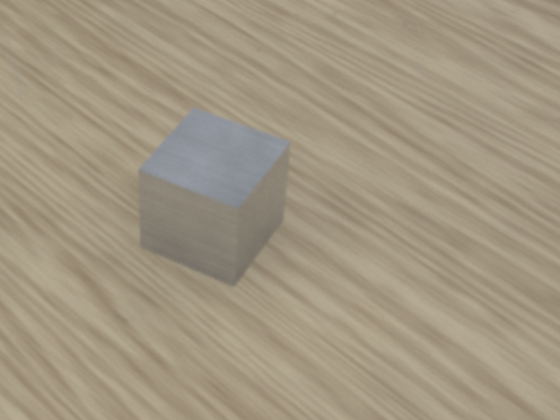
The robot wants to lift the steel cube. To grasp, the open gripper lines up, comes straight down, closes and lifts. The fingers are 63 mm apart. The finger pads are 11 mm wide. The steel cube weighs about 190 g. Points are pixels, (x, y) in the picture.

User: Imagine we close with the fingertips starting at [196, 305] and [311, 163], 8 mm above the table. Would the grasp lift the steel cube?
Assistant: Yes.
